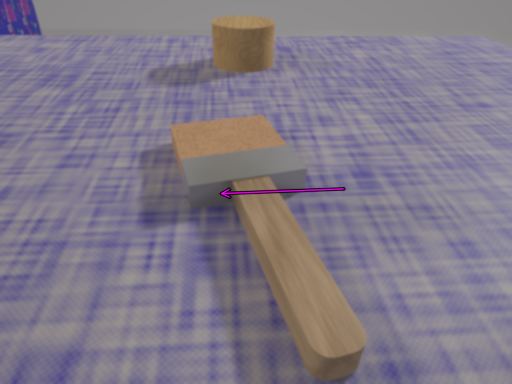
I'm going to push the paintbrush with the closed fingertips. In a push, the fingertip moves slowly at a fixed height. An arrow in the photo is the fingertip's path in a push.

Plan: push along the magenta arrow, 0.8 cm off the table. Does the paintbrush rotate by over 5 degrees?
Yes.
